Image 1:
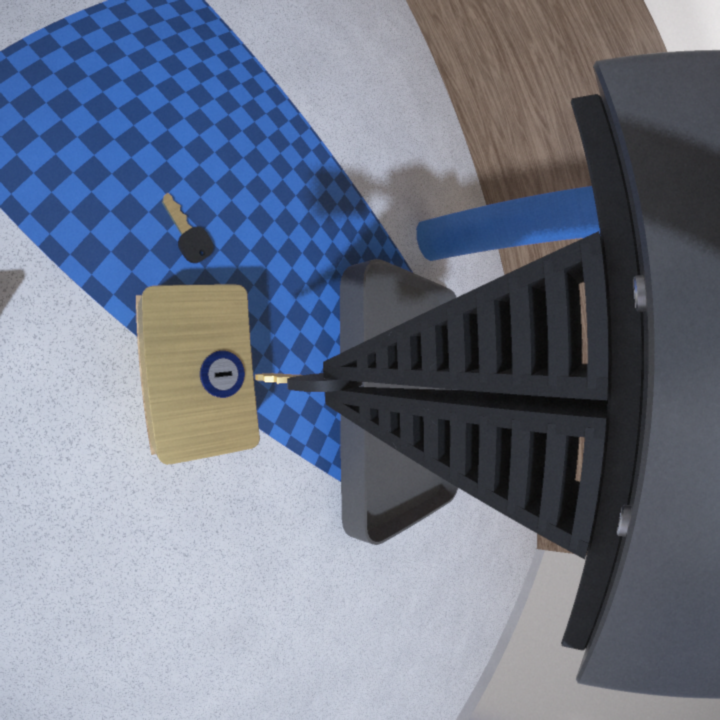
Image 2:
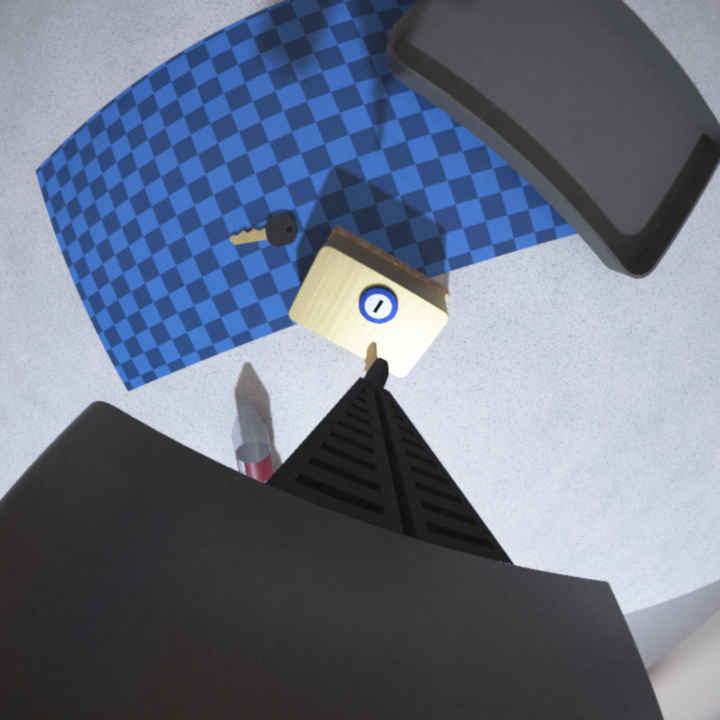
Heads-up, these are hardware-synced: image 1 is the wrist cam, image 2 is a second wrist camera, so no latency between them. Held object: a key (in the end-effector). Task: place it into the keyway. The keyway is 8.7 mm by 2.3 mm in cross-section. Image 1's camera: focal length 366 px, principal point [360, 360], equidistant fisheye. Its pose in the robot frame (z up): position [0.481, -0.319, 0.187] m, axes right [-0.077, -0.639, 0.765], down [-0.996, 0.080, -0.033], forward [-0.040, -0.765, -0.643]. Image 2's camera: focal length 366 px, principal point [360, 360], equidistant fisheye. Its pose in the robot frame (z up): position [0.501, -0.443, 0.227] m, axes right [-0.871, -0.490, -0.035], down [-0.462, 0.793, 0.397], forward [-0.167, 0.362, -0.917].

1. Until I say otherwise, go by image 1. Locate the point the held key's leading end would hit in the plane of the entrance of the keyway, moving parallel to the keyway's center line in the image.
[223, 374]
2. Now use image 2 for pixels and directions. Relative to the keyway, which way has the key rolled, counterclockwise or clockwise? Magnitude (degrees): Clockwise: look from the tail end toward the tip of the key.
0°
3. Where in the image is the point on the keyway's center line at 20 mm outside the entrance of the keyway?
[374, 323]
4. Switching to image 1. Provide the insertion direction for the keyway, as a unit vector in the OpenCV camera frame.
[-0.62, 0.02, 0.78]
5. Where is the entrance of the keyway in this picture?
[223, 374]
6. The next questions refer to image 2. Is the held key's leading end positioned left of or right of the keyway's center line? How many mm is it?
0 mm
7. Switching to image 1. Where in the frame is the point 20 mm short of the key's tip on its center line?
[293, 379]
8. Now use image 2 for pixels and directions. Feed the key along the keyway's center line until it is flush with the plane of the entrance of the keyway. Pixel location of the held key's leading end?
[378, 306]
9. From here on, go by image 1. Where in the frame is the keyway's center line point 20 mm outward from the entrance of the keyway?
[237, 375]
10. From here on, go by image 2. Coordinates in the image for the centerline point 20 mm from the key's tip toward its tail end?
[370, 367]
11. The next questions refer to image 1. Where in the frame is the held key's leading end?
[258, 376]
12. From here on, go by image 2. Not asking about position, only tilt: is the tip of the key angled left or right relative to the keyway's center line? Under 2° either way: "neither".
left
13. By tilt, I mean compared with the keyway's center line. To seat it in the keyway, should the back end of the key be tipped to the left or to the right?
left
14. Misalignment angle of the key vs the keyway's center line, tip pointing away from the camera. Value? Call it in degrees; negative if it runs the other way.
9
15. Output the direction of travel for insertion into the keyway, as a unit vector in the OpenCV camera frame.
[0.13, -0.55, 0.83]
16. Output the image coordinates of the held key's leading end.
[369, 346]
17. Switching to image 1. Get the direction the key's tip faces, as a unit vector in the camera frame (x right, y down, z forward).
[-0.76, 0.00, 0.65]
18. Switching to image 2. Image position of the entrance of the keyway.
[378, 306]
